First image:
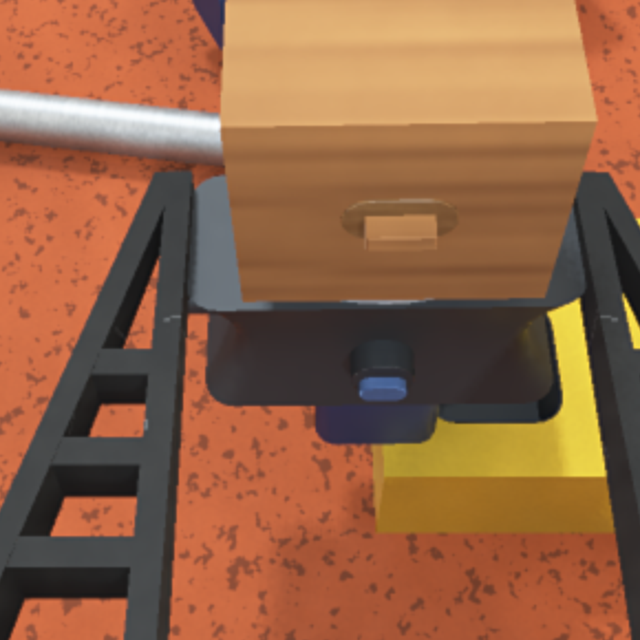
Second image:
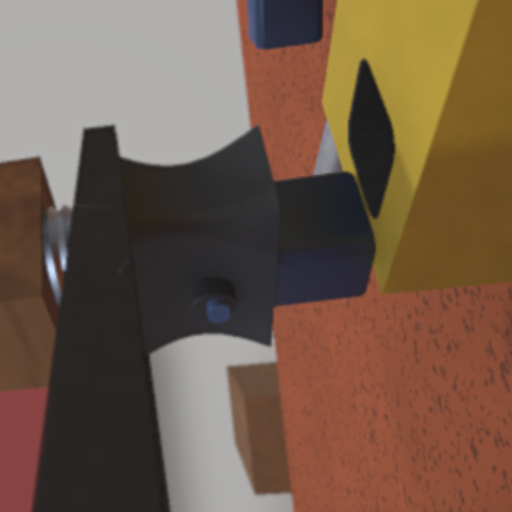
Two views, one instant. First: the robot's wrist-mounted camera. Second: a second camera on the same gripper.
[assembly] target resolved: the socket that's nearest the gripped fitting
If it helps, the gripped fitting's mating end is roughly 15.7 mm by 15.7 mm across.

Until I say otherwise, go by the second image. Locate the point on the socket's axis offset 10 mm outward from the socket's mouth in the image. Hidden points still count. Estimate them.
(297, 148)
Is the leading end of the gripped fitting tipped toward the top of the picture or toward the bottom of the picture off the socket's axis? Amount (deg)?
up, 2 degrees
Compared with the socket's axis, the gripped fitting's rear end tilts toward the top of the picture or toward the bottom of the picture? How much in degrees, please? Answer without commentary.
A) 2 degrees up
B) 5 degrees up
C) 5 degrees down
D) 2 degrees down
D
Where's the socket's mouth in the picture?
(368, 139)
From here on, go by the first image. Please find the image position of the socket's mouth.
(489, 359)
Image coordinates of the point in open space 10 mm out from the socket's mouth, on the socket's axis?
(499, 323)
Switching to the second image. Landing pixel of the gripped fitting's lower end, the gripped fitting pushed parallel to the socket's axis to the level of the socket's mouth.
(360, 233)
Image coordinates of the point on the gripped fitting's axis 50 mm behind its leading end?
(44, 274)
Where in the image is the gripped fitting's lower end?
(357, 233)
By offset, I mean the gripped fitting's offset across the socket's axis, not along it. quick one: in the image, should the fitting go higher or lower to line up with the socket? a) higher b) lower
a
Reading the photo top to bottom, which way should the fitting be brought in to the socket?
Toward the top
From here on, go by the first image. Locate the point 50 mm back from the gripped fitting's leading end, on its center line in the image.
(387, 169)
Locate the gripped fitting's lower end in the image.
(373, 391)
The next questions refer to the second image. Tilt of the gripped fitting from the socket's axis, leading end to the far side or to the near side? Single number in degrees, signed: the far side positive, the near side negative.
-1
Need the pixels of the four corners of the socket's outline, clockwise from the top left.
(362, 49), (398, 142), (374, 227), (345, 137)
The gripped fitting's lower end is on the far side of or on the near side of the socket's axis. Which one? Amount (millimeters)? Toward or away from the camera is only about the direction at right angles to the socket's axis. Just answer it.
far side, 9.6 mm
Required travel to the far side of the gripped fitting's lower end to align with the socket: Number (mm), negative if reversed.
-9.6
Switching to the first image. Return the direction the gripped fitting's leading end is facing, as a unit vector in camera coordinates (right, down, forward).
[0.03, 0.57, 0.82]
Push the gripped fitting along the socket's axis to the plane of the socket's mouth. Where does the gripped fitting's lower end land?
(373, 392)
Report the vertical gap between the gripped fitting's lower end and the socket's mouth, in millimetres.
0.4 mm
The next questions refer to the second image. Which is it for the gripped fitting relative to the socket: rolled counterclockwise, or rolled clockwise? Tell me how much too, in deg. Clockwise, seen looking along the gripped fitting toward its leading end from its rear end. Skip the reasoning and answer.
0 degrees
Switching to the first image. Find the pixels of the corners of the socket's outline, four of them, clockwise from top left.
(419, 302), (546, 302), (564, 420), (427, 420)
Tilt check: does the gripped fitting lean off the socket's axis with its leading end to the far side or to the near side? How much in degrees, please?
far side, 1 degree
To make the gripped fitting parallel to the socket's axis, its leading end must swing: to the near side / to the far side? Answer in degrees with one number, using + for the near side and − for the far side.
+1
